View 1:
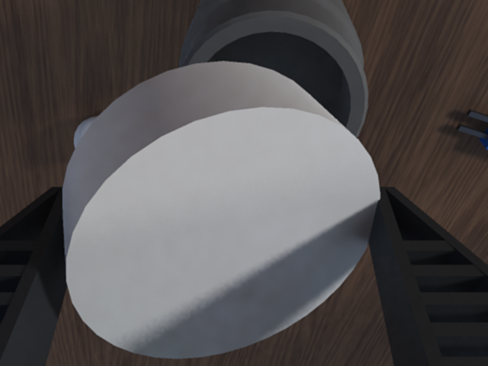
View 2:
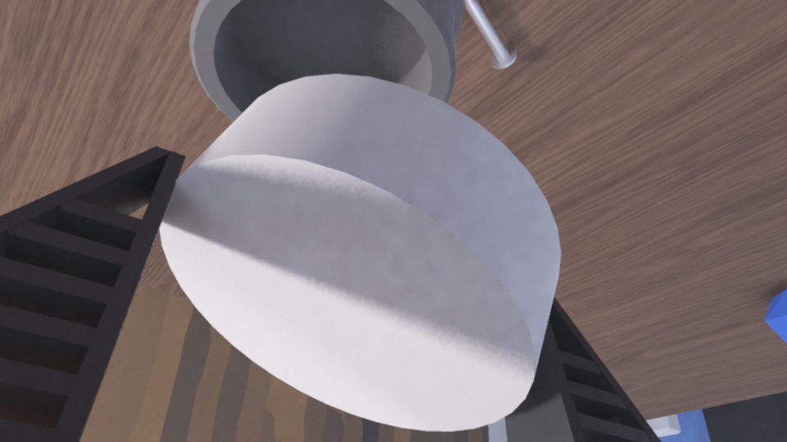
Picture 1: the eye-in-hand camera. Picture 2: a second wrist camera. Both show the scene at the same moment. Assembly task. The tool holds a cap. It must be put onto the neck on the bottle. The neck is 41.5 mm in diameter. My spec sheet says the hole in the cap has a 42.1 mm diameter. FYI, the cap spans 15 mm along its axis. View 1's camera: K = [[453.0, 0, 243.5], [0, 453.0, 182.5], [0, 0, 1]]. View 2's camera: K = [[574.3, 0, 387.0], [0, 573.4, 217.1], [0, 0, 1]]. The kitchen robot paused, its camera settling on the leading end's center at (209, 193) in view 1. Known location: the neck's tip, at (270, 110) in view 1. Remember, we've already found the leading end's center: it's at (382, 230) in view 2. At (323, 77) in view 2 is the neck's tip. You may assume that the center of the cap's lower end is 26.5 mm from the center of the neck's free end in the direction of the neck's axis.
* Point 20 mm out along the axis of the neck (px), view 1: (270, 163)
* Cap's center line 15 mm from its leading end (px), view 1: (237, 252)
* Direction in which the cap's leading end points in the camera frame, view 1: [-0.34, -0.56, 0.76]
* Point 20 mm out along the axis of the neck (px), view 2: (309, 176)
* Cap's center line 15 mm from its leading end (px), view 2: (334, 315)
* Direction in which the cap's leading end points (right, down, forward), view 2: [0.37, -0.66, 0.66]
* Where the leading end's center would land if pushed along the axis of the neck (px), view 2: (389, 92)
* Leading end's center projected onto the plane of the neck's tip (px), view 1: (222, 118)
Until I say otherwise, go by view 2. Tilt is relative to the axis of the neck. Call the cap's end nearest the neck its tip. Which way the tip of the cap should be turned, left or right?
It should be turned to the left.
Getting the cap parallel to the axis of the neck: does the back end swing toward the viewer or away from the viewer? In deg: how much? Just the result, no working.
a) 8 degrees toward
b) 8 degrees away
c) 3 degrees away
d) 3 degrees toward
b
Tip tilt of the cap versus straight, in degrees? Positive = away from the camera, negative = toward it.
+8°
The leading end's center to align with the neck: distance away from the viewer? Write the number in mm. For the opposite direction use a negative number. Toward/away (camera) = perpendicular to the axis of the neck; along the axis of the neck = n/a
-1.7
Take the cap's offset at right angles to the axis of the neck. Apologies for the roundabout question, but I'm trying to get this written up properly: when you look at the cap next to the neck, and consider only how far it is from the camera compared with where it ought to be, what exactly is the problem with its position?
It's too far from the camera
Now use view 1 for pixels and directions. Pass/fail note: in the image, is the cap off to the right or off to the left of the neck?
Off to the left
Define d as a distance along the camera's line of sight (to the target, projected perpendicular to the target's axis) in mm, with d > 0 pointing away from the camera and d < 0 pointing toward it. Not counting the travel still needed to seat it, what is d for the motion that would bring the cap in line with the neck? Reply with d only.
-3.0
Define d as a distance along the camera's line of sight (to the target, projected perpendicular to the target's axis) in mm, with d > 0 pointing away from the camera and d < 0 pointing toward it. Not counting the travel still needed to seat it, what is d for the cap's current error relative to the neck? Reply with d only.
3.0
